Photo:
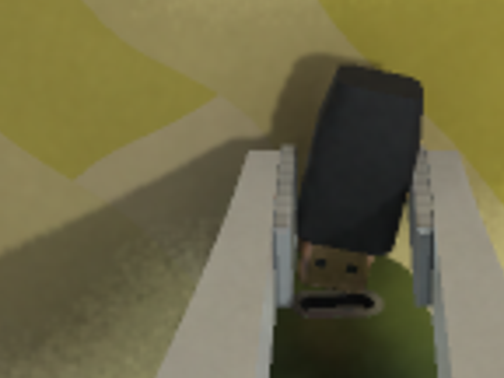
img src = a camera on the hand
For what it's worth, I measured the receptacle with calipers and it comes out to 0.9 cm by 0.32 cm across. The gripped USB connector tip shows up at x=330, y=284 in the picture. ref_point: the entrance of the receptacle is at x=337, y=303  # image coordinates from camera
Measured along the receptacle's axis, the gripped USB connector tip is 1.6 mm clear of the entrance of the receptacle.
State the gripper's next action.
Swing the gripped USB connector's tail end 6° left and 4° closer to the camera, pivoting on its leading end. Twist it 13° counterclockwise, as seen from its tail end. Move the gripped USB connector 1.1 mm right and 1.3 mm closer to the camera. Then slide it straight in.
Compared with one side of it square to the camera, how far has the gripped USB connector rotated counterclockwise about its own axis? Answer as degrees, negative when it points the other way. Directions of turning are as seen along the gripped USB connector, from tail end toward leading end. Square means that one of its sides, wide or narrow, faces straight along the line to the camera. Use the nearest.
7
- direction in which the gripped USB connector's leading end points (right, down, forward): [-0.22, 0.93, 0.31]
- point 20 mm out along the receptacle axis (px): x=355, y=154
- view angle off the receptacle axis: 54°
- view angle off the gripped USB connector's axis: 59°
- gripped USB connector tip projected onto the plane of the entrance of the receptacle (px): x=329, y=295
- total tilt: 7°
